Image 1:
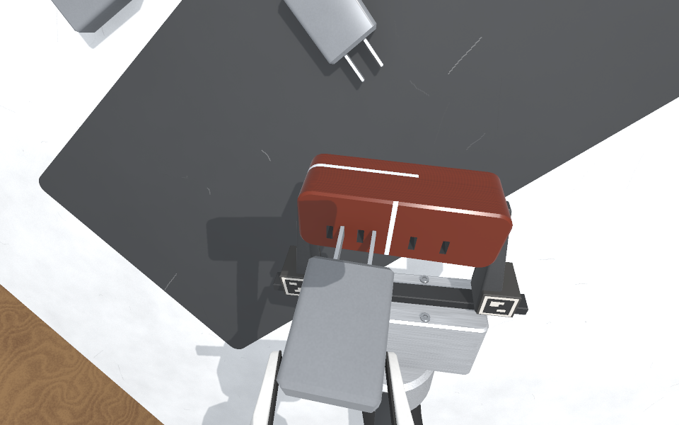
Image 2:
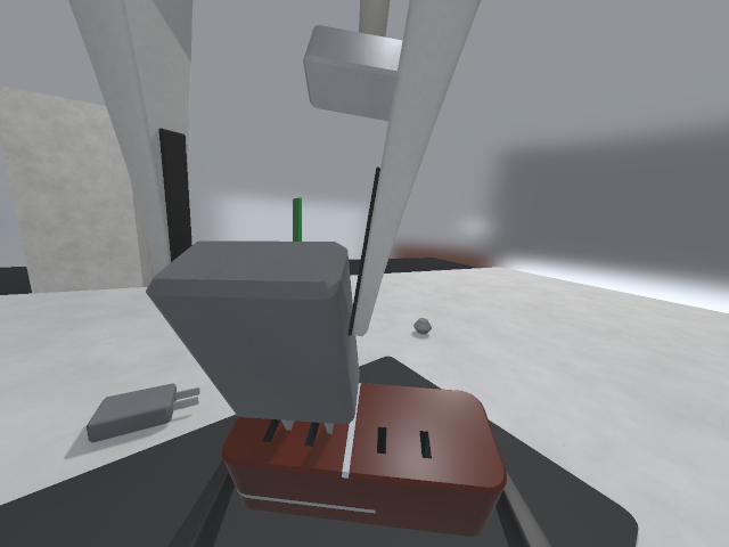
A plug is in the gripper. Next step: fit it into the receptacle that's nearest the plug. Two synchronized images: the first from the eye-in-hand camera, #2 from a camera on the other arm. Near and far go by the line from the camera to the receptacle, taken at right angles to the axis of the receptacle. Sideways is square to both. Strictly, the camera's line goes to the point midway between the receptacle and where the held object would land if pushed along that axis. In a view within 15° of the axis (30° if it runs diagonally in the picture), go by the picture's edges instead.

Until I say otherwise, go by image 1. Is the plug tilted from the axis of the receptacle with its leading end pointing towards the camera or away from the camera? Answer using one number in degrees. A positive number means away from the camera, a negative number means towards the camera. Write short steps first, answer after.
Leading end at [358, 232]
50 mm back along its center line: [334, 362]
If it were straight, that would be at [338, 352]
The difference has a component of 12.9 px away from the camera
At about 1.46 px/mm, that's 12.9 / 1.46 = 8.8 mm
Its tail end leans asin(8.8 / 50) = 10° that way, so its leading end points towards the camera
Answer: -10

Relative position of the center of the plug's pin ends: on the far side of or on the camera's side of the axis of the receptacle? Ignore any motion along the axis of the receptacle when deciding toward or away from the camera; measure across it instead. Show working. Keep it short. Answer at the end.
Image 1: leading end at [358, 232], receptacle at [344, 234]
Image 2: leading end at [312, 421], receptacle at [292, 431]
Let g be the gap along the axis, d the offset away from image 1's camera, and s the offset to the right in image 1
s ≈ 5.2 mm
In image 1 it looks -1.9 mm out along the axis: 0.73 g + 0.68 d - 0.02 s = -1.9
In image 2 it looks 0.3 mm out along the axis: 0.56 g - 0.68 d - 0.48 s = 0.3
Solving: g = 0.8 mm, d = -3.5 mm
Answer: camera's side

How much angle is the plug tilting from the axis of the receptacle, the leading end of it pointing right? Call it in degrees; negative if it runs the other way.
1

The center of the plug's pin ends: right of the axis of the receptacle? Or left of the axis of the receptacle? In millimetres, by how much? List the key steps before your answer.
Leading end at [358, 232], receptacle at [344, 234]
Gap along the axis ≈ 0.8 mm
Pushed straight in, it lands at [358, 230]
Its miss has a component of 12.7 px right
Scale that way ≈ 2.47 px/mm
Offset = 12.7 / 2.47 = 5.1 mm
Answer: right, 5.1 mm
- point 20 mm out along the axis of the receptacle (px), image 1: [337, 273]
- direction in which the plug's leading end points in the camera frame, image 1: [0.18, -0.79, 0.59]
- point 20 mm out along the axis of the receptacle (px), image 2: [282, 385]
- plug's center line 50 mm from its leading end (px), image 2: [269, 305]
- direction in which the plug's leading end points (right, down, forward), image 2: [0.04, 0.80, 0.59]
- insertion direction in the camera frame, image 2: [0.00, 0.90, 0.44]
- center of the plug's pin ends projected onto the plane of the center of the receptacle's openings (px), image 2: [312, 422]
